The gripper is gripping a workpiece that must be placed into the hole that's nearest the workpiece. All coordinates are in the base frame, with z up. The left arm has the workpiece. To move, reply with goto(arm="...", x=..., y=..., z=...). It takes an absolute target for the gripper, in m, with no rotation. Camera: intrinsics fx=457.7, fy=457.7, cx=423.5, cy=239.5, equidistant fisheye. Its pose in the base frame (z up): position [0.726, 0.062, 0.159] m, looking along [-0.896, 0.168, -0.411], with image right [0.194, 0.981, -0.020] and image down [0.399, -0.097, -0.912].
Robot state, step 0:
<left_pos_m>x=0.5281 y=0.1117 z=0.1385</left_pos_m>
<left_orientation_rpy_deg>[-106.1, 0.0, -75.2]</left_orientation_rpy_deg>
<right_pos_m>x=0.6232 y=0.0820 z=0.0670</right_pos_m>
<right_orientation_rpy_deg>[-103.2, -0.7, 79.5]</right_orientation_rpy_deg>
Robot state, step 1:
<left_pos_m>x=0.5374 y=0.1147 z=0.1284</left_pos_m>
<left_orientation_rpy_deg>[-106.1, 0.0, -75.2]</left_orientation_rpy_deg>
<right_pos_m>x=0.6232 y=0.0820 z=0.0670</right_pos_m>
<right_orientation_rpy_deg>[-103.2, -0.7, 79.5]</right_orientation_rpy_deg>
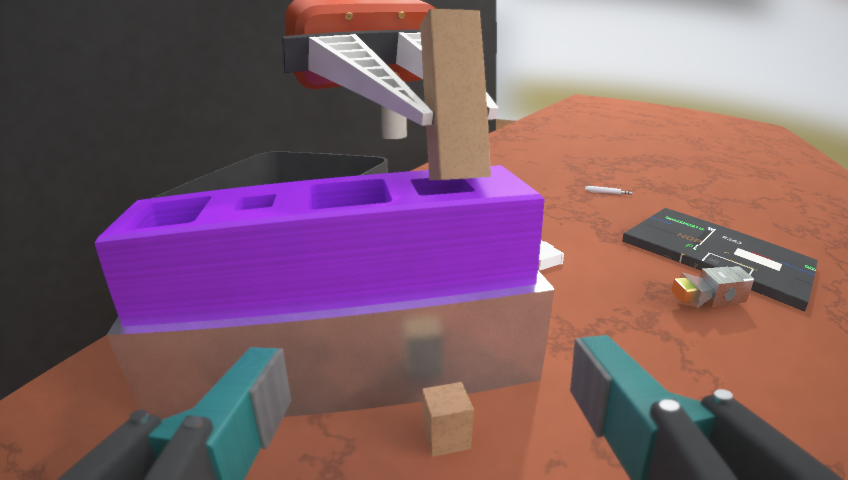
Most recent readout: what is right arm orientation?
[-103.2, -0.7, 79.5]
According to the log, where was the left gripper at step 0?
x=0.5281 y=0.1117 z=0.1385
